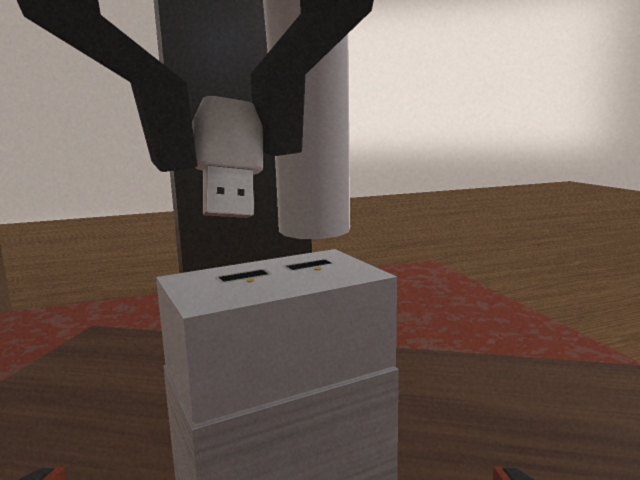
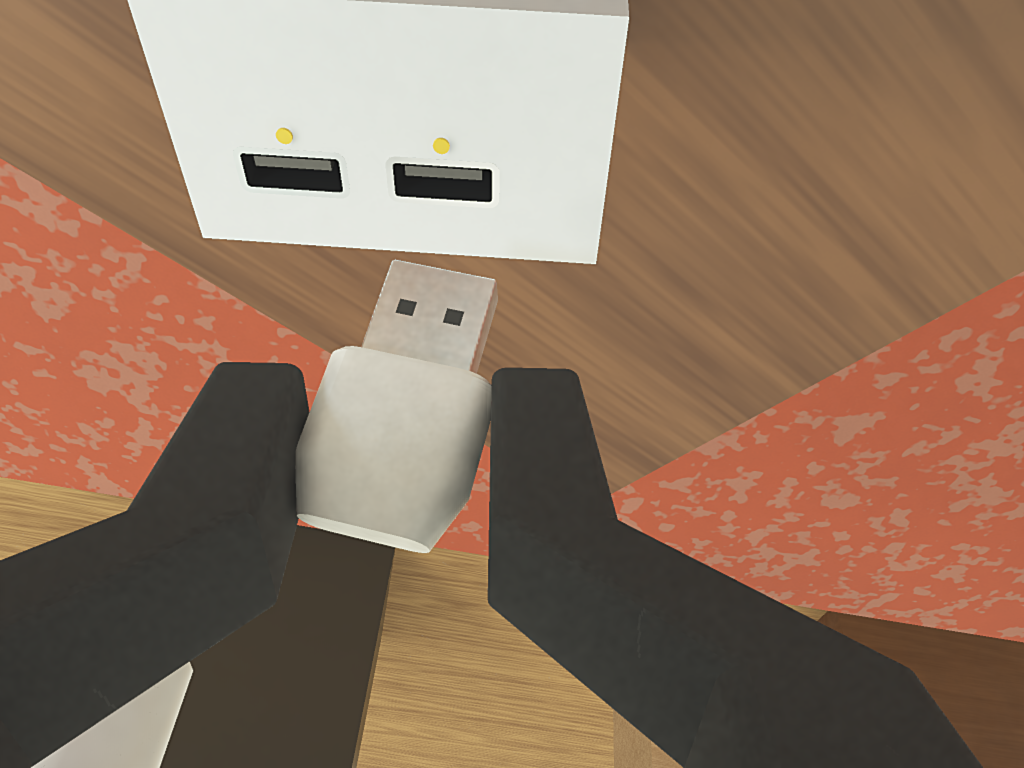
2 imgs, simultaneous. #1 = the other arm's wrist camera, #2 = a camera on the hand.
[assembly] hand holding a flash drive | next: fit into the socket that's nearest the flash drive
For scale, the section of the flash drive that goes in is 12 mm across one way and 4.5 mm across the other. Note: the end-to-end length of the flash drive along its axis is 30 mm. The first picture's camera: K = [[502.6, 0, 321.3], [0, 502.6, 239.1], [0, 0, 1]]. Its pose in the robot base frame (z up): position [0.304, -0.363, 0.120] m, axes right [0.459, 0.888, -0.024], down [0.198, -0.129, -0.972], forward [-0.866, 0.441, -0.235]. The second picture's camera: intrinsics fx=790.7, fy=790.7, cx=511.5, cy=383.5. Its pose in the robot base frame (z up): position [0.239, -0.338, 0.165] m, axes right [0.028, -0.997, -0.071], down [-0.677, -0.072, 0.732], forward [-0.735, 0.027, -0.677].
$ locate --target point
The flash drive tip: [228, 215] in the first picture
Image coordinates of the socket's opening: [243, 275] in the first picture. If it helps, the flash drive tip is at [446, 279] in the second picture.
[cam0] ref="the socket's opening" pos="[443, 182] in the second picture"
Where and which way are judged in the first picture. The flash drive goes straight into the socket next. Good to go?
Not yet. Tilt the flash drive's tail end 4° left and 20° closer to the camera, pivoting on its tip. Move the flash drive 2.9 mm right and 1.3 mm closer to the camera. Then guide it straight in.
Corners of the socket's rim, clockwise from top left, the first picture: [217, 277], [262, 269], [269, 274], [223, 282]
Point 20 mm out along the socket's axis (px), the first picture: [238, 199]
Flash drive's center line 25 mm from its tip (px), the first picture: [228, 120]
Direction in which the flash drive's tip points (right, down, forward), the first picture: [0.02, 0.99, -0.13]
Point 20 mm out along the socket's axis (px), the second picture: [418, 287]
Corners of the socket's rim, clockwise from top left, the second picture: [392, 162], [492, 168], [492, 202], [395, 196]
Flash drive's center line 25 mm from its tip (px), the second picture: [378, 487]
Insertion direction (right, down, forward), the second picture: [0.07, -0.73, 0.68]
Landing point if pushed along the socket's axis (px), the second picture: [462, 198]
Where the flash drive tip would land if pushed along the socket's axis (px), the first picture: [232, 275]
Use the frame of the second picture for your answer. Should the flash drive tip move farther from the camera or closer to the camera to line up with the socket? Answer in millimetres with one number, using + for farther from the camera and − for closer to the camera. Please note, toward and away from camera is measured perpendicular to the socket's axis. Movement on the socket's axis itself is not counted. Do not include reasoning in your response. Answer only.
-1.5
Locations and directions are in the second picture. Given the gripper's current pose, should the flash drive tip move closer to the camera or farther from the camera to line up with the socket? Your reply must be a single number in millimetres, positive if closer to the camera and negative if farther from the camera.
+1.5
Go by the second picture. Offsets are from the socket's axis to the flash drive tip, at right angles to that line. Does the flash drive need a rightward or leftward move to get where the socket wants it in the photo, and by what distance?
Leftward, 2.8 mm
